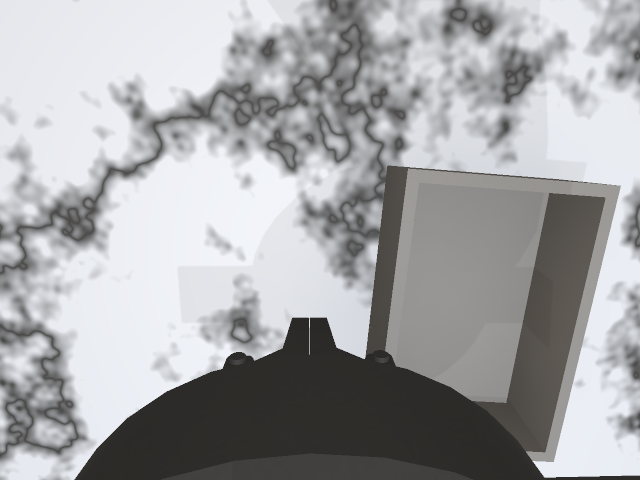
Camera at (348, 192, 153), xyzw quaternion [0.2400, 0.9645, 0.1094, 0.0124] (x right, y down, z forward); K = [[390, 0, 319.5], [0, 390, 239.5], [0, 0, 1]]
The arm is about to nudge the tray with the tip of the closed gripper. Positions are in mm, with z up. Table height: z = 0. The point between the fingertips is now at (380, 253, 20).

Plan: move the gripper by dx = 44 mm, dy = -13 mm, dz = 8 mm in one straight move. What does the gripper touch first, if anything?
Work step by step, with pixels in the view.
Path of the gripper's tip: (309, 343) to (182, 378)
Height above the table: 20 mm to 28 mm
Nothing is in the way.
Answer: Nothing
